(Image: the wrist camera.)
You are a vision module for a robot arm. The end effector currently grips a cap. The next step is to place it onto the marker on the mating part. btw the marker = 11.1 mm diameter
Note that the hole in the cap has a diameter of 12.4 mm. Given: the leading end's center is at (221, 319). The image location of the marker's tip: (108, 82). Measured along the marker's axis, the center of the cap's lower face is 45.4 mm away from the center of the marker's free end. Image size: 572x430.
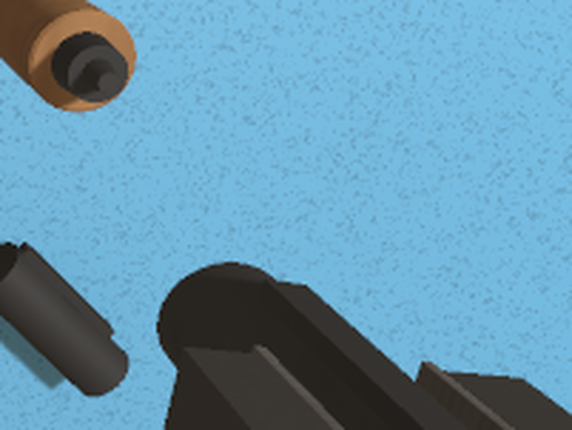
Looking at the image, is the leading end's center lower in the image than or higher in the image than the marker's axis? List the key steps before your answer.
Leading end at (221, 319), marker at (108, 82)
Gap along the axis ≈ 45.4 mm
Pushed straight on, it lands at (96, 186)
Its miss has a component of 104.0 px toward the bottom of the picture
Scale that way ≈ 5.79 px/mm
Offset = 104.0 / 5.79 = 18.0 mm
Answer: lower
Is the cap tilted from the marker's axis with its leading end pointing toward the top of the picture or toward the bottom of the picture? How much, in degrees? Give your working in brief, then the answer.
Leading end at (221, 319)
10 mm back along its center line: (260, 362)
If it were straight, that would be at (260, 360)
The difference has a component of 1.2 px toward the bottom of the picture
At about 7.63 px/mm, that's 1.2 / 7.63 = 0.2 mm
Its tail end leans asin(0.2 / 10) = 1° that way, so its leading end points toward the top of the picture
Answer: up, 1°
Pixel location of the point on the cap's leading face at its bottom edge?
(212, 375)
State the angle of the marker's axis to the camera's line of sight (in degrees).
26°
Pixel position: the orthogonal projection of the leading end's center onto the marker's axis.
(242, 187)
